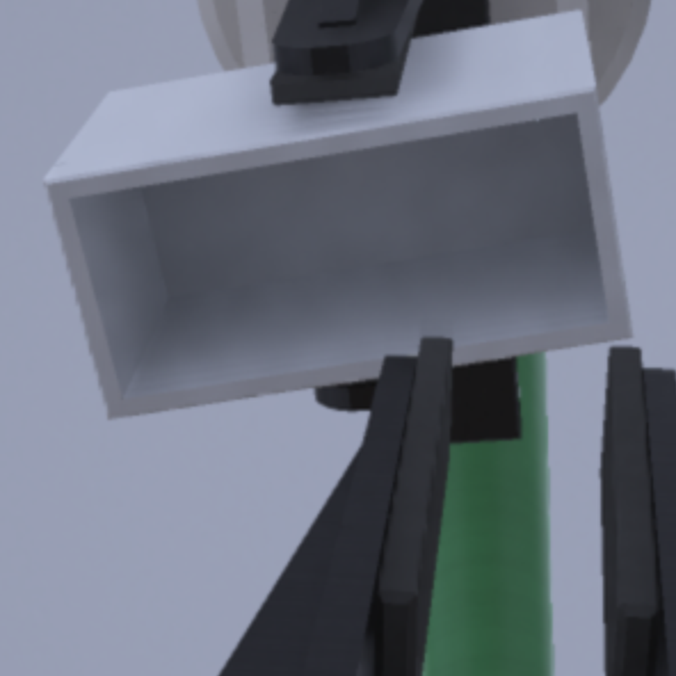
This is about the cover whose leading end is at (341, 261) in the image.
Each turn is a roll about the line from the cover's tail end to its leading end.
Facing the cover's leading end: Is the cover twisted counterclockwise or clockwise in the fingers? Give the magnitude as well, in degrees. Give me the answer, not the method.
5° counterclockwise
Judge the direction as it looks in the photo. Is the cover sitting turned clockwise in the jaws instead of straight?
No
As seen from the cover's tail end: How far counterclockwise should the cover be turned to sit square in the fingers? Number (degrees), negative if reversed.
5
